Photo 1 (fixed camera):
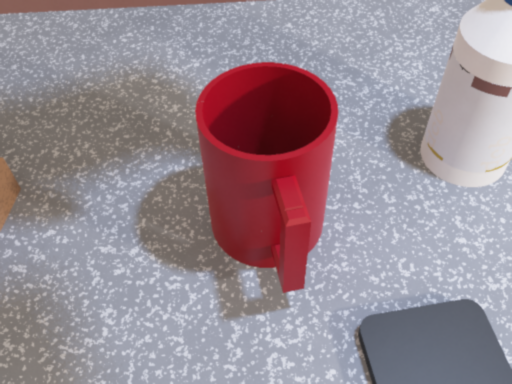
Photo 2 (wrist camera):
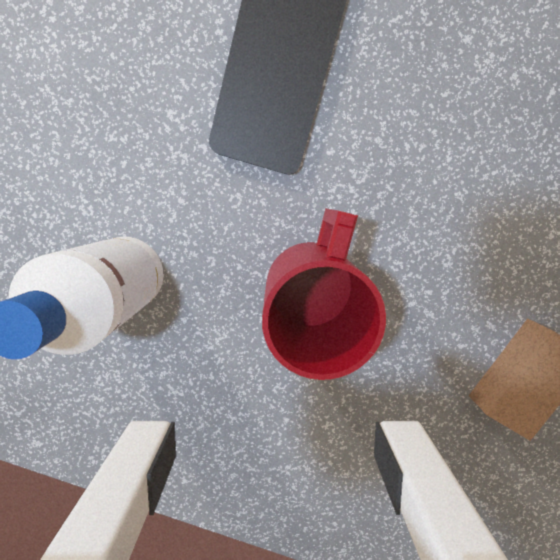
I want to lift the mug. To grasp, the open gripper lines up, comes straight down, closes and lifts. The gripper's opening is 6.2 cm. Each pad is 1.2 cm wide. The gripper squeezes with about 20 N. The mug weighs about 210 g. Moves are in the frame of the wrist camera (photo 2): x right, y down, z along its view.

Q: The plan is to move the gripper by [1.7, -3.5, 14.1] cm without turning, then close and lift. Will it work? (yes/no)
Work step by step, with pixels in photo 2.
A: Open fingertips: [257, 302] and [350, 302]
Their height above the table: 6.2 cm
Way in: a finger hits the mug at [378, 310].
Answer: no
